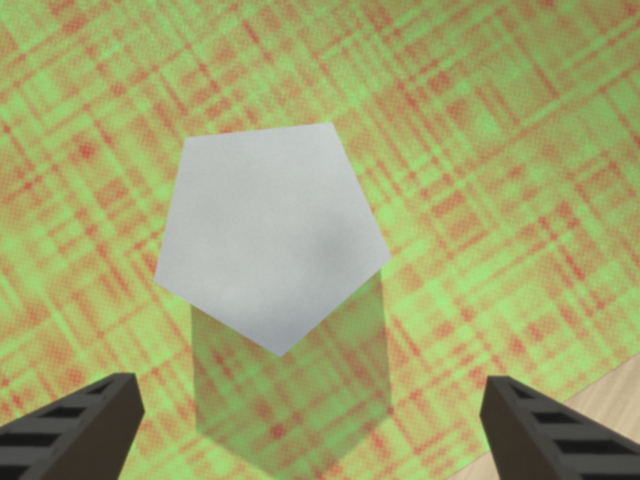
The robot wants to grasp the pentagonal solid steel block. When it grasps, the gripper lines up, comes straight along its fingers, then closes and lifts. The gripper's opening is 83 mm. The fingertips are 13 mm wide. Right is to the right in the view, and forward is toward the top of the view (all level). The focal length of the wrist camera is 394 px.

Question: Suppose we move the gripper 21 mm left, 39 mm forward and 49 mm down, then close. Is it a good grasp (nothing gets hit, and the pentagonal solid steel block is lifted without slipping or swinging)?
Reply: No.
